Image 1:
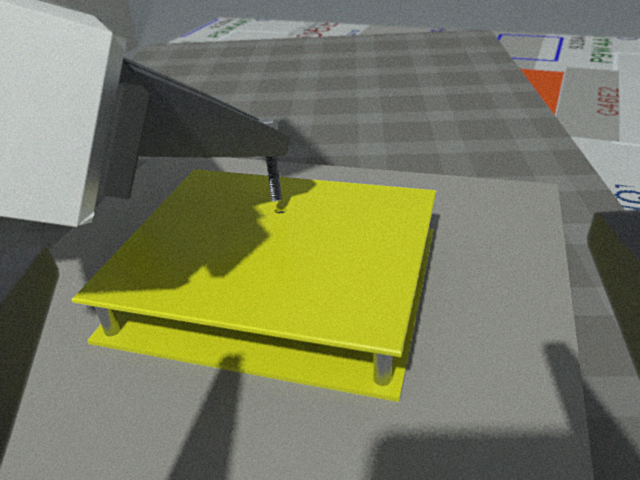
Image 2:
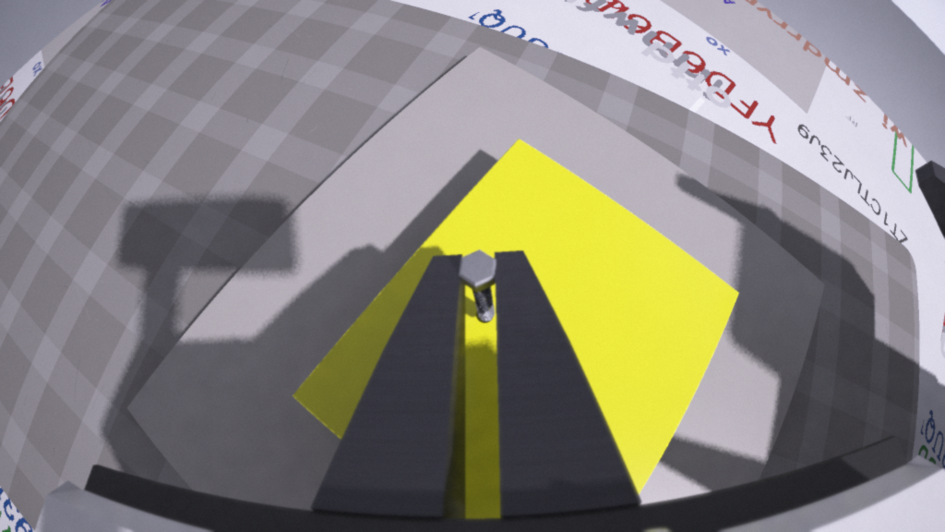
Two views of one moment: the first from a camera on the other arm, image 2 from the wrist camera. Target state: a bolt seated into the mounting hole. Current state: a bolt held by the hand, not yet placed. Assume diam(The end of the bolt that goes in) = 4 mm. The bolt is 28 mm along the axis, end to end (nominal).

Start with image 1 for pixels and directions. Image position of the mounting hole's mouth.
(280,210)

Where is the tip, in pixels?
(276,199)

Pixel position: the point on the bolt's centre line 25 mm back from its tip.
(267,128)

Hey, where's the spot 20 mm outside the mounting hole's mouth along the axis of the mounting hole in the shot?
(275,158)

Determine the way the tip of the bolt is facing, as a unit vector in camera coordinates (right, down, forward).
[0.10, 0.90, 0.43]

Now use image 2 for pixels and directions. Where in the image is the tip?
(486,313)

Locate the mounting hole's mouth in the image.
(484,314)

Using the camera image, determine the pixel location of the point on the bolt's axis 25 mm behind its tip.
(478,272)

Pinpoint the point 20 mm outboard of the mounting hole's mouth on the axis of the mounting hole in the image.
(494,287)

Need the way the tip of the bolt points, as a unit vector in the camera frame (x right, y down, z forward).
[0.08, 0.41, 0.91]

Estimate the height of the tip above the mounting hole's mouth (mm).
4.6 mm

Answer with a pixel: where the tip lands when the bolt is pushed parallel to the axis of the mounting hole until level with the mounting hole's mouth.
(484,318)

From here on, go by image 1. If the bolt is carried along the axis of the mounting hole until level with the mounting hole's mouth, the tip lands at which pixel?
(277,211)

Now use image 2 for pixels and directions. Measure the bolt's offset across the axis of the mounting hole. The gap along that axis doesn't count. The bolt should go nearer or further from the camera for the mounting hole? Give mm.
Further, 1.0 mm.

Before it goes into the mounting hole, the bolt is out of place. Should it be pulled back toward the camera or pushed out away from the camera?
Pushed out

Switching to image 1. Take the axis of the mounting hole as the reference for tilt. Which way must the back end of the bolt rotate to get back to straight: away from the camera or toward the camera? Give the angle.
Toward the camera, 9°

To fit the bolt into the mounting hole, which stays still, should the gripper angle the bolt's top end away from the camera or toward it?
Angle the top end 9 degrees toward the camera.
